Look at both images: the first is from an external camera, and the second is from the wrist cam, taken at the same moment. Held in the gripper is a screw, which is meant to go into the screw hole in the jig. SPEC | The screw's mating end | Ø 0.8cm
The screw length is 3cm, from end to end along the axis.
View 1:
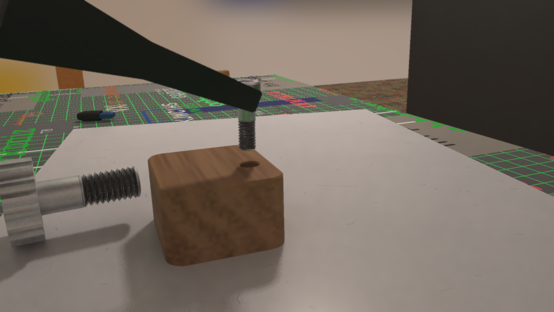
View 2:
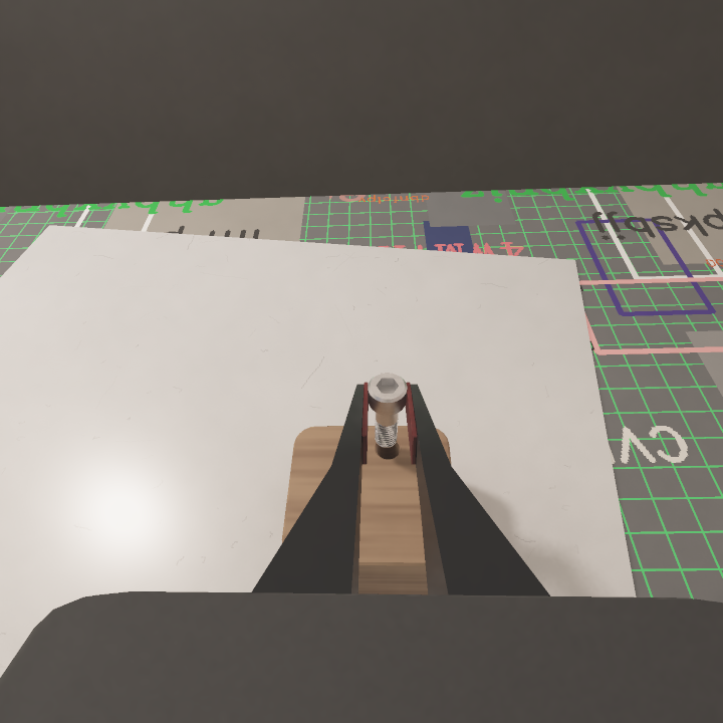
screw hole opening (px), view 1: (249, 164)
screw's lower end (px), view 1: (247, 148)
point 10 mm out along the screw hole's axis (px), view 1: (248, 142)
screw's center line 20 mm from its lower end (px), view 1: (246, 104)
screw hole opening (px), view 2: (388, 448)
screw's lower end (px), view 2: (386, 438)
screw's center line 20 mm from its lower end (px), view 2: (386, 405)
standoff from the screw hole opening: 7.1 mm
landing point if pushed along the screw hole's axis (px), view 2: (386, 449)
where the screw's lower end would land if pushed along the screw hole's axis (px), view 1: (247, 163)

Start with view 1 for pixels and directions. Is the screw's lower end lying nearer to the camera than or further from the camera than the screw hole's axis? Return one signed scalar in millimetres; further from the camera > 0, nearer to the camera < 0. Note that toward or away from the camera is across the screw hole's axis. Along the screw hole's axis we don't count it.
0.6

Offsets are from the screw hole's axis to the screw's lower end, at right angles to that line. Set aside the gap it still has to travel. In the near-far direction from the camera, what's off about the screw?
It's too far from the camera.

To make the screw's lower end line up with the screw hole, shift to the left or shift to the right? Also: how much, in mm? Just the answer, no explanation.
right, 0.6 mm

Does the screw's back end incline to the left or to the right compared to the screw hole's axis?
right

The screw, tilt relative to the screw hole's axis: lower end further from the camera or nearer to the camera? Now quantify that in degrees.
further, 0.5°
